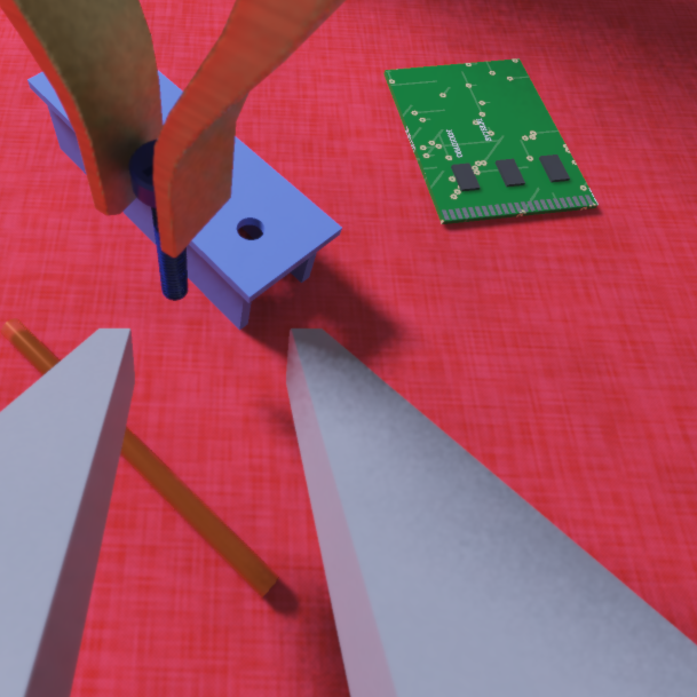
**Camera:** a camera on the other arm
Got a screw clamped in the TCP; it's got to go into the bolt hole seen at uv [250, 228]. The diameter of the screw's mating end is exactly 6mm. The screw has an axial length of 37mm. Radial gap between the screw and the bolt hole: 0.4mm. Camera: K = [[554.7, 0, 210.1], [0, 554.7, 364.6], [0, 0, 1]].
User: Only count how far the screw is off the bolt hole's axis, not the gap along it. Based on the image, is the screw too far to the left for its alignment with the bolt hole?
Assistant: Yes

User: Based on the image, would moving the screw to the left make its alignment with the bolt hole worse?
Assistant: Yes

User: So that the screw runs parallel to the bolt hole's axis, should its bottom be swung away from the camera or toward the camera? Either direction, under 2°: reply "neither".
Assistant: neither

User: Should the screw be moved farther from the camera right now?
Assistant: Yes

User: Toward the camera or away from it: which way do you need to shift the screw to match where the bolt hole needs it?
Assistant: Away

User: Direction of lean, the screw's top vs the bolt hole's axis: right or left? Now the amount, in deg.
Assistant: 0°

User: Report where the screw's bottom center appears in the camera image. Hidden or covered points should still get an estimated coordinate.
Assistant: [175, 289]

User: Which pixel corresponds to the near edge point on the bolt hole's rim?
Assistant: [250, 240]

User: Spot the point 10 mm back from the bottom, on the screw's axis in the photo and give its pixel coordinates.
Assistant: [172, 263]

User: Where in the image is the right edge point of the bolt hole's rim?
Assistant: [264, 229]

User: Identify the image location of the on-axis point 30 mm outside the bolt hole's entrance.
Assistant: [263, 127]

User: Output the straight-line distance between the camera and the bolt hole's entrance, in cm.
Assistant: 13.6 cm

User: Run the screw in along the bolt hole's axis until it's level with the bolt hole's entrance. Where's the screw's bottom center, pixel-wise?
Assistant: [175, 295]

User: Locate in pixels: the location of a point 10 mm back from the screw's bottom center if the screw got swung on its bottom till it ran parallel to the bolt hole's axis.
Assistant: [172, 263]

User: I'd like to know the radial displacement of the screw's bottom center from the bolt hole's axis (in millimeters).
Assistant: 25.5 mm
